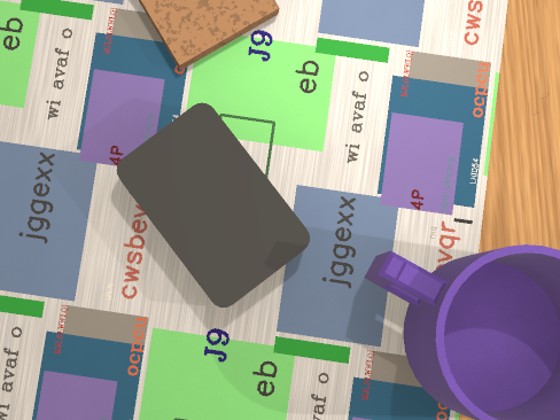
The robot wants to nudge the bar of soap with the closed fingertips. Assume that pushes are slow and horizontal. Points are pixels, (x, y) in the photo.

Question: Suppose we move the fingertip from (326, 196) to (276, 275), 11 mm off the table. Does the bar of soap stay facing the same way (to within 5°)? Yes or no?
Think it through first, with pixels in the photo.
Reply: In the photo, it goes mostly down.
The center of mass is at (212, 206).
The push's line passes right of the center of mass.
Pushing down, right of the center of mass, turns it clockwise.
Answer: No
